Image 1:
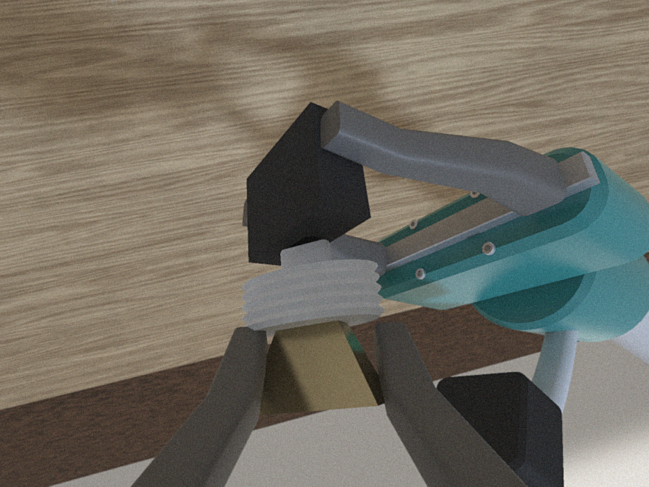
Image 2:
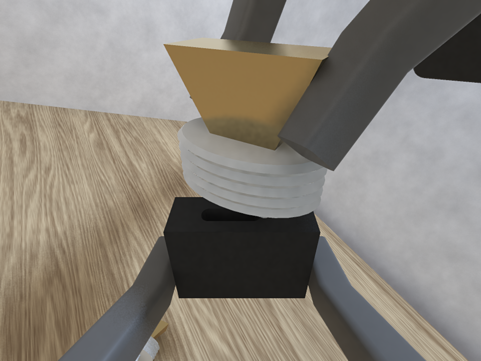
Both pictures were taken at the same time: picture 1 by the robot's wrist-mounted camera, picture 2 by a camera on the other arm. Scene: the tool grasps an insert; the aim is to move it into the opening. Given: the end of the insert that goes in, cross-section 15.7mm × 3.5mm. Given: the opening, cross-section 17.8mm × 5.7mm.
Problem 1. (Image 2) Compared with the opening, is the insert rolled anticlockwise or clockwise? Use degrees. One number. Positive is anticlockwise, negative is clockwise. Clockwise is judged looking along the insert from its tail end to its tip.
-31.2
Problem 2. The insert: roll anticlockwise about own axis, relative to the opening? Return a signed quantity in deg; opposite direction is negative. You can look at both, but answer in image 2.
-31.2
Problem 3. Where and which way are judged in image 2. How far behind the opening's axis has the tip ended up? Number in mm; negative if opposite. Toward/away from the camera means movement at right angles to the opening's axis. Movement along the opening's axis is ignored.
1.2
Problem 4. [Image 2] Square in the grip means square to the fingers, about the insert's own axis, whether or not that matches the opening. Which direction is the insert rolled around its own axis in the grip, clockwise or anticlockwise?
Anticlockwise
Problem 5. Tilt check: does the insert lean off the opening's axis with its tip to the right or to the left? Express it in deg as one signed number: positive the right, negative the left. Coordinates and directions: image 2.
0.0
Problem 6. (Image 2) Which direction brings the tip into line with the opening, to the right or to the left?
Left
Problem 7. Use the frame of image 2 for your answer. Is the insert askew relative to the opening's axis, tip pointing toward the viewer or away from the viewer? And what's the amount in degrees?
0.0°
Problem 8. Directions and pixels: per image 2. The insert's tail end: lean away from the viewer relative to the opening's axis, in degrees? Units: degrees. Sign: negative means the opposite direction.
0.0
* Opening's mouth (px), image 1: (299,246)
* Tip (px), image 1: (304,246)
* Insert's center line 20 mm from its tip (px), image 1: (310,314)
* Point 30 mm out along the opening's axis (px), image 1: (307,347)
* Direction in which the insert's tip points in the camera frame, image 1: [-0.10, -0.93, 0.36]
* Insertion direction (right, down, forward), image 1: [-0.10, -0.93, 0.36]
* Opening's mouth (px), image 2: (230,214)
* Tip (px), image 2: (246,207)
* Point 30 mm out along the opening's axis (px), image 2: (228,119)
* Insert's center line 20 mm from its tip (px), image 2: (247,147)
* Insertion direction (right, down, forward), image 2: [0.00, 0.82, 0.57]
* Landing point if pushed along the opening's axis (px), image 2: (246,211)
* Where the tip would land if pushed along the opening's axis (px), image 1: (304,240)
